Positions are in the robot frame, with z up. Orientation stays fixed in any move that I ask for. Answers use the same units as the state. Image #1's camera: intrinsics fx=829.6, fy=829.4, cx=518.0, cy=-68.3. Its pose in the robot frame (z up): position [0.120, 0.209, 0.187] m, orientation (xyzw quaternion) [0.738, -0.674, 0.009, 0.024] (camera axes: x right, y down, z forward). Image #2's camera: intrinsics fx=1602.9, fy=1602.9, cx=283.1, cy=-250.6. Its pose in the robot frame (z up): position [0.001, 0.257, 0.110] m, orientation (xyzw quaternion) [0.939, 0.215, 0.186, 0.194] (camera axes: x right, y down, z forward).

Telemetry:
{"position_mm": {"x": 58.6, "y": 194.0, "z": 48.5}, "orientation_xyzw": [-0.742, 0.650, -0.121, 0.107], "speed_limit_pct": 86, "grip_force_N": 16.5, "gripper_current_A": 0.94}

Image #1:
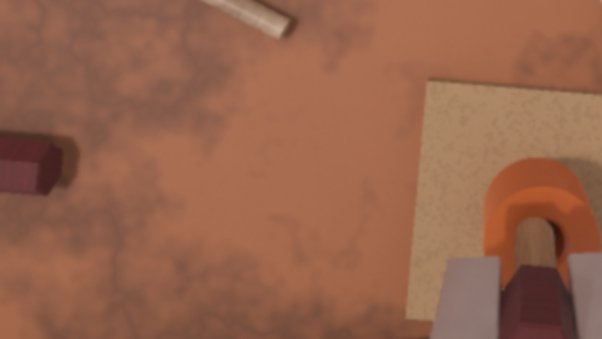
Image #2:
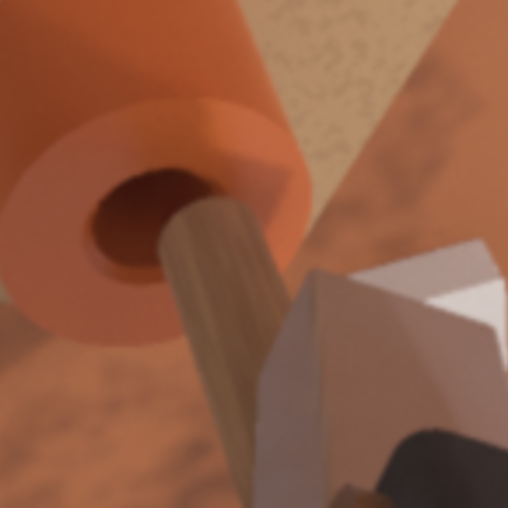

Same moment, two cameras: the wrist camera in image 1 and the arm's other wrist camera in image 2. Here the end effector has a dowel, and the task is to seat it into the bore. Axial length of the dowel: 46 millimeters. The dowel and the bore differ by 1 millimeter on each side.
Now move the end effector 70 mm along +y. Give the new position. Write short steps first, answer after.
Now at {"x": 58.6, "y": 194.0, "z": 48.5}
Move by {"x": 0.0, "y": 70.0, "z": 0.0}
x: 58.6 + 0.0 = 58.6
y: 194.0 + 70.0 = 264.0
z: 48.5 + 0.0 = 48.5
So: {"x": 58.6, "y": 264.0, "z": 48.5}

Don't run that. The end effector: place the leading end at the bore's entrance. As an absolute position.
{"x": 55.9, "y": 192.1, "z": 46.0}
